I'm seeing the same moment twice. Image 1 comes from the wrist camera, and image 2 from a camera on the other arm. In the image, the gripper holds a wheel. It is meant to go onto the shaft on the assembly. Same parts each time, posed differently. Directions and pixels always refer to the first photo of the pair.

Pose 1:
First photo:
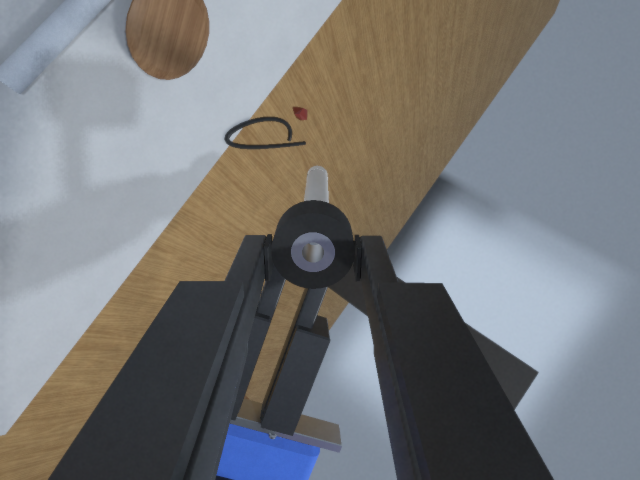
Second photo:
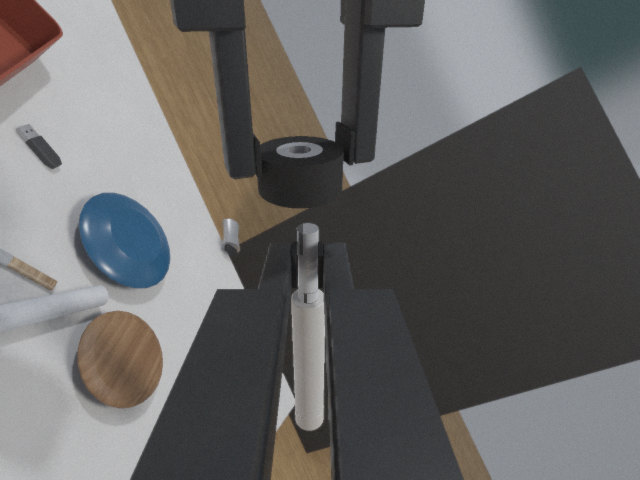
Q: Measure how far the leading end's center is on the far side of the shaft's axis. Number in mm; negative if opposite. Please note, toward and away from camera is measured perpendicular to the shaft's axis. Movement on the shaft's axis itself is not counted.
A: -9.0
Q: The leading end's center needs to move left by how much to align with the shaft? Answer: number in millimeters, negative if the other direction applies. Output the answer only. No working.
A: -0.5
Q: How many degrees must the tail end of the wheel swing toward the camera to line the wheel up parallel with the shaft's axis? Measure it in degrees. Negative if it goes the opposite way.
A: 0
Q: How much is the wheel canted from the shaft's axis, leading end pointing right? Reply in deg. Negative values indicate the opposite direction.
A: 0
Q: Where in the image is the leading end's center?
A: (314, 235)

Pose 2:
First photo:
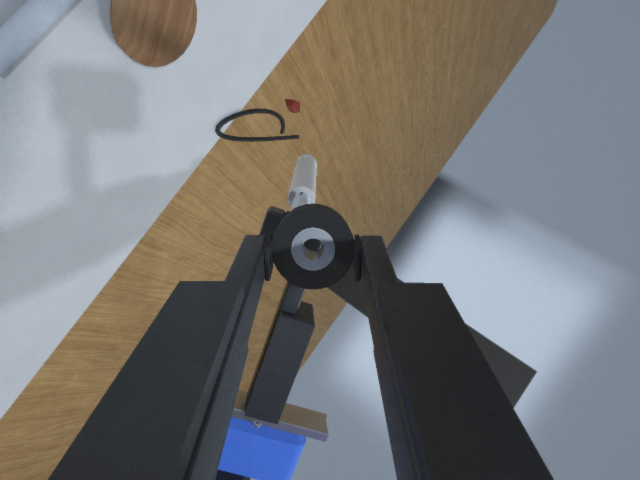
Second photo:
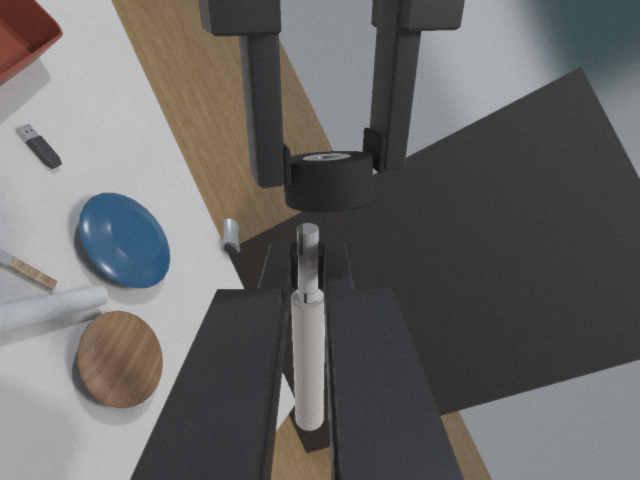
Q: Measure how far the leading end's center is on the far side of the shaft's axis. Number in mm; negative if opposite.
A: +3.4
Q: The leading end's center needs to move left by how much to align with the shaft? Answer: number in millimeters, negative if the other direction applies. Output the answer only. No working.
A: +8.6
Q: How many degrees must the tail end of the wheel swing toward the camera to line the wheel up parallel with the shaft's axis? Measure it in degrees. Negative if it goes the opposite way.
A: -13
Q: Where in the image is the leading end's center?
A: (313, 241)

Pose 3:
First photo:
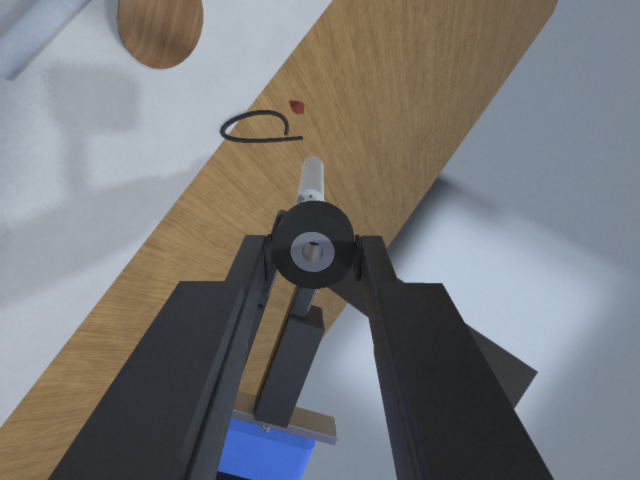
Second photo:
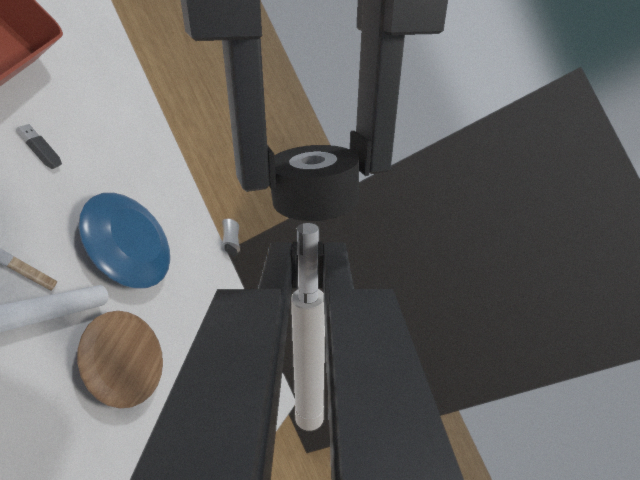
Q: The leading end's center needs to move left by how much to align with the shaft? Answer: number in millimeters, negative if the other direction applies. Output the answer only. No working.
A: +3.9
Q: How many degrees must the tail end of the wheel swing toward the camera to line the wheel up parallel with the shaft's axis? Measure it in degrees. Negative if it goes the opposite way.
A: -1
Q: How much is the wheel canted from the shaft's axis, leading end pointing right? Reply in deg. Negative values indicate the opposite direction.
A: +4
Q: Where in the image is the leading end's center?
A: (315, 236)

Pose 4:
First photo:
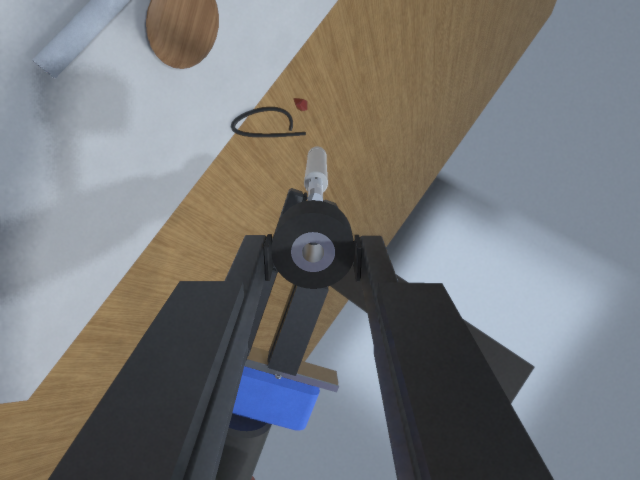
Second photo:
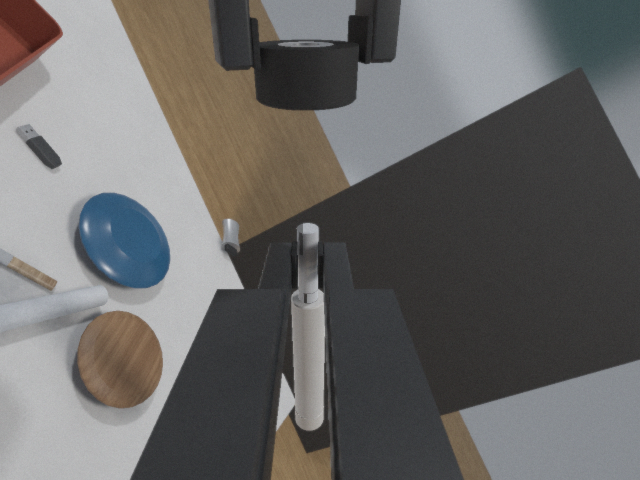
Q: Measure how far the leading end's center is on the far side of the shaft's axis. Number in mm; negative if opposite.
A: 0.0
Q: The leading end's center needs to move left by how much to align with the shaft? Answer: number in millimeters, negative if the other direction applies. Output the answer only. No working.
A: 0.0
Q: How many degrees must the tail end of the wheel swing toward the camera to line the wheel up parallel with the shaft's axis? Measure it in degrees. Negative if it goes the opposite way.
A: 0
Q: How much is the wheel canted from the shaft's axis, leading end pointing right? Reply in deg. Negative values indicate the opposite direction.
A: 0
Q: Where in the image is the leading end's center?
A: (313, 236)
